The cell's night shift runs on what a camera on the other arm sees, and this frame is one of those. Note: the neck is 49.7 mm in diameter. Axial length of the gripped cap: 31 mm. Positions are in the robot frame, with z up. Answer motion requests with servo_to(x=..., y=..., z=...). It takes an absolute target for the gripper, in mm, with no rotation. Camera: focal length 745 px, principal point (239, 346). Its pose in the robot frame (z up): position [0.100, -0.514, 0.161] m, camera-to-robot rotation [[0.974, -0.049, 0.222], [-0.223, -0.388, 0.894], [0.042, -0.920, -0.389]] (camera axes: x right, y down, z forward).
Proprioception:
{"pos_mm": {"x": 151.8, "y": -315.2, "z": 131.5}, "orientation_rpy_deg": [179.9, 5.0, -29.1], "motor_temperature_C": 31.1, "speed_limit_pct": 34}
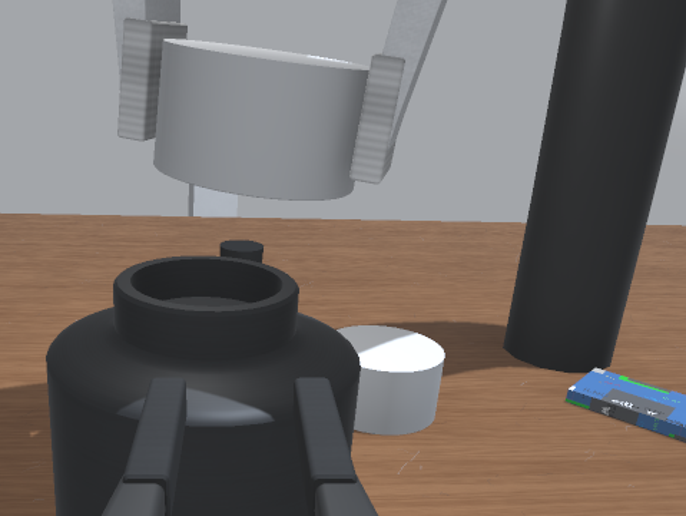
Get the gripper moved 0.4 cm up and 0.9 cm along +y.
servo_to(x=151.8, y=-306.2, z=135.5)
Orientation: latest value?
[179.9, 5.0, -29.1]
